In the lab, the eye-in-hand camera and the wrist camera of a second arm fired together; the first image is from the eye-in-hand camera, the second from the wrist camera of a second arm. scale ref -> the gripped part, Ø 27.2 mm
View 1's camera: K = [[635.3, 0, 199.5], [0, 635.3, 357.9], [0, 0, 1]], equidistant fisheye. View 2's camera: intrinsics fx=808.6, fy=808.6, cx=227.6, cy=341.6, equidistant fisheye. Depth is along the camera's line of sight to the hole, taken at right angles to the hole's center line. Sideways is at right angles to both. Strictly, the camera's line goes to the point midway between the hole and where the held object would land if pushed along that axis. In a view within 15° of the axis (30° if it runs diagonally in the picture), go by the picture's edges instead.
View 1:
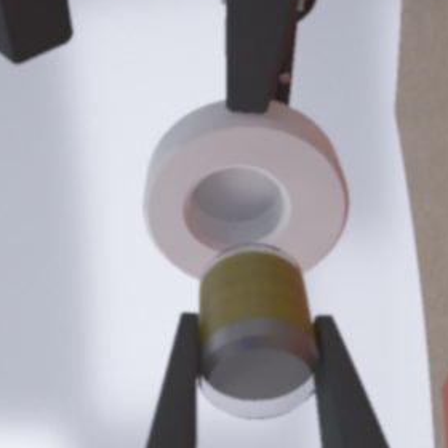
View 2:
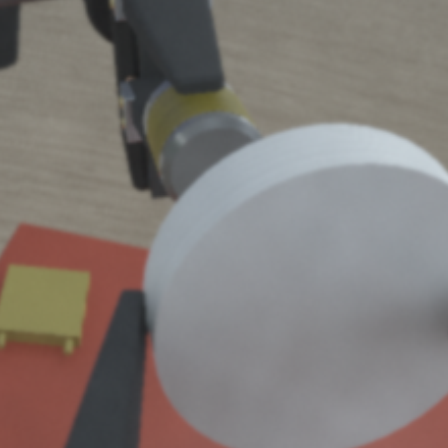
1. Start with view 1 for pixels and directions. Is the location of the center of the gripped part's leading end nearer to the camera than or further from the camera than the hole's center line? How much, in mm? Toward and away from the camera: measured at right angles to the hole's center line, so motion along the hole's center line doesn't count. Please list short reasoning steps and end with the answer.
View 1: leading end at (251, 281), hole at (236, 211)
View 2: leading end at (218, 171), hole at (305, 263)
Let g be the gap along the axis, d the offset away from view 1's camera, and s the offset to the right in view 1
s ≈ 2.6 mm
In view 1 it looks 18.2 mm out along the axis: 0.56 g + 0.83 d - 0.01 s = 18.2
In view 2 it looks 29.4 mm out along the axis: 0.61 g - 0.4 d - 0.68 s = 29.4
Solving: g = 45.4 mm, d = -8.7 mm
Final answer: nearer, 8.7 mm
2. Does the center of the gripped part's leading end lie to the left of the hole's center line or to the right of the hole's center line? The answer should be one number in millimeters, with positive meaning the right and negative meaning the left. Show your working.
Leading end at (251, 281), hole at (236, 211)
Gap along the axis ≈ 45.3 mm
Pushed straight in, it lands at (243, 188)
Its miss has a component of 8.1 px to the right
Scale that way ≈ 3.15 px/mm
Offset = 8.1 / 3.15 = 2.6 mm
Final answer: +2.6
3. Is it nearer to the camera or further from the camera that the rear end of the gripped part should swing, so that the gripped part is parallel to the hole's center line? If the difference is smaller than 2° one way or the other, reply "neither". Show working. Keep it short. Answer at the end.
Leading end at (251, 281)
30 mm back along its center line: (258, 365)
If it were straight, that would be at (257, 367)
The difference has a component of 2.0 px nearer to the camera
At about 2.96 px/mm, that's 2.0 / 2.96 = 0.7 mm
Its rear end leans asin(0.7 / 30) = 1° that way, so its leading end points further from the camera
Final answer: neither
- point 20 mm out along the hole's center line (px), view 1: (239, 249)
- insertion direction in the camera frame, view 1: [0.01, -0.74, 0.68]
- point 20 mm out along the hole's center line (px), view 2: (280, 213)
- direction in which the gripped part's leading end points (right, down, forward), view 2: [0.22, 0.61, -0.76]
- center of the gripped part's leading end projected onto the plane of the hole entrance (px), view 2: (261, 275)
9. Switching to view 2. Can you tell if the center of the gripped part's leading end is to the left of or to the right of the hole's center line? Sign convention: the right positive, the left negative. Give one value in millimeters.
-9.0
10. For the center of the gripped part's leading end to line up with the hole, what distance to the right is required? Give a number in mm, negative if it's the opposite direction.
+9.0
